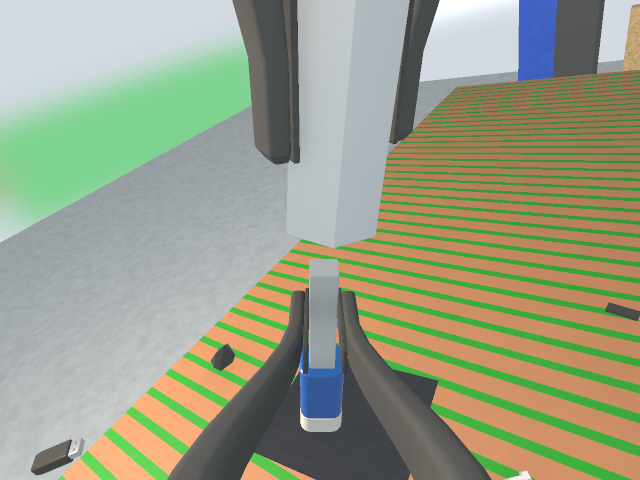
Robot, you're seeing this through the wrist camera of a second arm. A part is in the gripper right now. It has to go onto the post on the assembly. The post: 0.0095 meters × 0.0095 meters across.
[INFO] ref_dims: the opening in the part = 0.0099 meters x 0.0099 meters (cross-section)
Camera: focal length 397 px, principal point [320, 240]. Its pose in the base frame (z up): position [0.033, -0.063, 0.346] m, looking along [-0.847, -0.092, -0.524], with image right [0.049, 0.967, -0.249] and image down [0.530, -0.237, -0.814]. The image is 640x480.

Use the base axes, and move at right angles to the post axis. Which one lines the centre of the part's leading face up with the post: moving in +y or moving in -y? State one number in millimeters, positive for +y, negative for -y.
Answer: 1
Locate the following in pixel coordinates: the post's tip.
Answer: [323, 267]
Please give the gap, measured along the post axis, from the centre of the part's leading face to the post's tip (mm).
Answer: 30 mm
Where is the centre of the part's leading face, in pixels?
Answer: [328, 224]
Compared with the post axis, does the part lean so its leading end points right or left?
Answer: Left
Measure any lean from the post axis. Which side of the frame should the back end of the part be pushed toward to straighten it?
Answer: Left
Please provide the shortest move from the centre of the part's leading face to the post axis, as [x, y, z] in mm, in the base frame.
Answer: [-24.0, 0.6, -0.2]
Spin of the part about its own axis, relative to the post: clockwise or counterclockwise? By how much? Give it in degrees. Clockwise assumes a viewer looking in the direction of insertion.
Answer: Counterclockwise, 3 degrees
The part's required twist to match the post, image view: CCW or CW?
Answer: CW
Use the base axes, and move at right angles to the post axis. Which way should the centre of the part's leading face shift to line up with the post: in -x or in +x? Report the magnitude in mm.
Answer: -x, 24 mm
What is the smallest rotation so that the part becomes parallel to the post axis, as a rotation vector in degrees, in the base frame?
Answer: [3, 3, -1]
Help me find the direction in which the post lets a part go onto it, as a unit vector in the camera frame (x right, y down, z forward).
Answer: [-0.01, 0.85, 0.53]
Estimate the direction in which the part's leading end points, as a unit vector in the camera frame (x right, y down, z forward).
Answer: [-0.06, 0.87, 0.48]
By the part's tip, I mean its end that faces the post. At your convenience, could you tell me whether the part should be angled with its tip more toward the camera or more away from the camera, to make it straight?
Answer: Away
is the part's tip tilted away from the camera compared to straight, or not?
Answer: no
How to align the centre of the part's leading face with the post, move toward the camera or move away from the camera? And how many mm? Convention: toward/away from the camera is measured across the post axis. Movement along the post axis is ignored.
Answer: Away, 24 mm
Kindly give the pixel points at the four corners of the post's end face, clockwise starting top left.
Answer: [309, 259], [337, 259], [339, 276], [308, 276]
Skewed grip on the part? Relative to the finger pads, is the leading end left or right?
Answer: Left
